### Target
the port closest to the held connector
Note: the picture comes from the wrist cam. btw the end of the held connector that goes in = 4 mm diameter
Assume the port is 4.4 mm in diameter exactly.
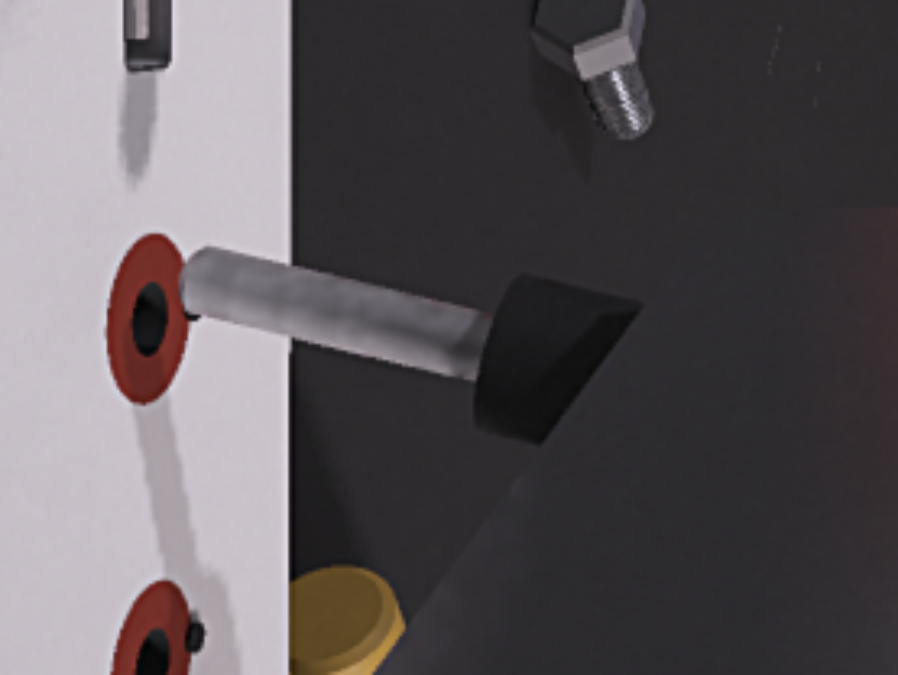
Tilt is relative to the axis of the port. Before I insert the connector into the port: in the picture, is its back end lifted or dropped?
Dropped

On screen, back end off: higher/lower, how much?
Lower, 10°

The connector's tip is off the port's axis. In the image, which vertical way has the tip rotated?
Up

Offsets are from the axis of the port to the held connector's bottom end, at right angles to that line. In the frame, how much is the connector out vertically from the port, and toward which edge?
2.6 mm, toward the top edge

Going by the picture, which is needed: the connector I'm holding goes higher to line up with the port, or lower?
lower

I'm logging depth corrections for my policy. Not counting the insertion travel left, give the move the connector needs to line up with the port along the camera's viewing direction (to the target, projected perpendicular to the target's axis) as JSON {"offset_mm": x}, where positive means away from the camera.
{"offset_mm": 3.3}

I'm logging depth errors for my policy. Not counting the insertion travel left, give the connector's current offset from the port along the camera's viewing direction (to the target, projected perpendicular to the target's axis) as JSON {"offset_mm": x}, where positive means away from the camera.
{"offset_mm": -3.3}

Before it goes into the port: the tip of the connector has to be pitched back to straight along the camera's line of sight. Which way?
Away from the lens

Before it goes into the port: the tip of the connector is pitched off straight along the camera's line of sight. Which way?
Toward the lens

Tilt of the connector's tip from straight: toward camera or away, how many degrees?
Toward, 4°
